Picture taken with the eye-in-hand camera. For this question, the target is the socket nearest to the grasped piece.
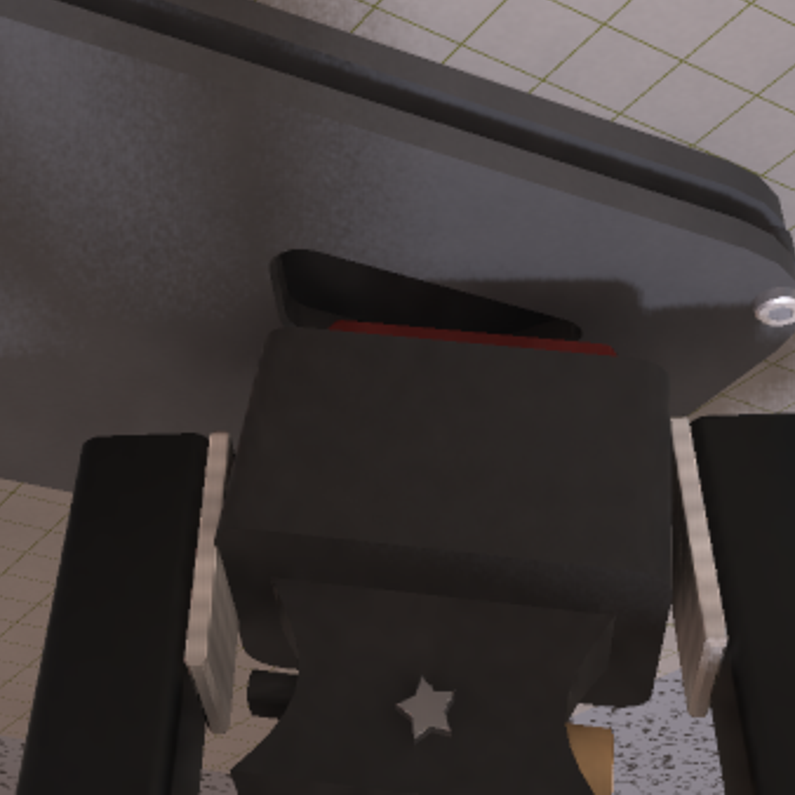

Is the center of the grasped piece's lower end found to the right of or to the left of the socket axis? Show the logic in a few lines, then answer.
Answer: Leading end at (472,360), socket at (410,323)
Gap along the axis ≈ 2.0 mm
Pushed straight in, it lands at (471,340)
Its miss has a component of 60.4 px right
Scale that way ≈ 10.69 px/mm
Offset = 60.4 / 10.69 = 5.7 mm
Final answer: Right
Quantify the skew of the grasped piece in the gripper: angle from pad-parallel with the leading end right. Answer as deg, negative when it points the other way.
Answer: 8
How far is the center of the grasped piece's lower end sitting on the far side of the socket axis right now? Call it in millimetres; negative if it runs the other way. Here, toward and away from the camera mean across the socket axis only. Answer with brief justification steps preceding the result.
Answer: Leading end at (472,360), socket at (410,323)
Gap along the axis ≈ 2.0 mm
Pushed straight in, it lands at (471,340)
Its miss has a component of 18.4 px to the far side
Scale that way ≈ 5.53 px/mm
Offset = 18.4 / 5.53 = 3.3 mm
Final answer: 3.3
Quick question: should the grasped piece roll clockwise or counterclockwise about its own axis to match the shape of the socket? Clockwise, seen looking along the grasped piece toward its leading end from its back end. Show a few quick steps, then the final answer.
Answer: Across its leading end, its midline runs from (338,347) to (608,372)
Matched to the socket, that would run from (351,311) to (587,406)
So it's rolled about 29° counterclockwise
Final answer: Clockwise
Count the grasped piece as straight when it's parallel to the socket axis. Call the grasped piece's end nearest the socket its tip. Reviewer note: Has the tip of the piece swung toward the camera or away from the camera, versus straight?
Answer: The tip has swung 3° away from the camera.
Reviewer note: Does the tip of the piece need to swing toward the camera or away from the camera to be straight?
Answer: The tip needs to swing 3° toward the camera.
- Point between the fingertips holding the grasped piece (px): (450,464)
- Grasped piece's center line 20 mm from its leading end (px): (447,574)
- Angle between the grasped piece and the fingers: 8°
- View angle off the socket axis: 60°
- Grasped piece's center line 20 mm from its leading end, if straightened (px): (478,582)
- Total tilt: 8°
